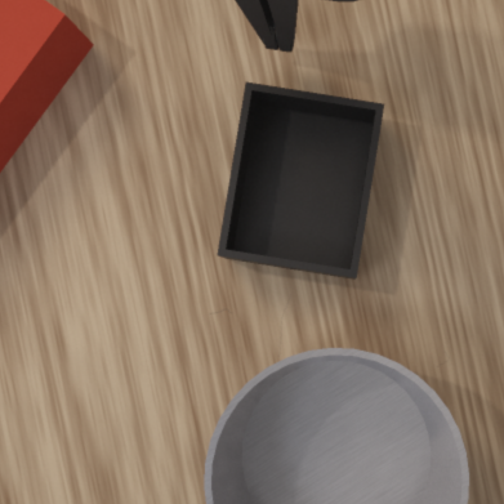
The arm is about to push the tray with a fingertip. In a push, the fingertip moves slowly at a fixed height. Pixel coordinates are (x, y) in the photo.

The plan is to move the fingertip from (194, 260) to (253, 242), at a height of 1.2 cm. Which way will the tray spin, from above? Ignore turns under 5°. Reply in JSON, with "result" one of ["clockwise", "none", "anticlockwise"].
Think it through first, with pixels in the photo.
In the photo, it goes mostly right.
The center of mass is at (302, 185).
The push's line passes below the center of mass.
Pushing right, below the center of mass, turns it counterclockwise.
Answer: {"result": "anticlockwise"}
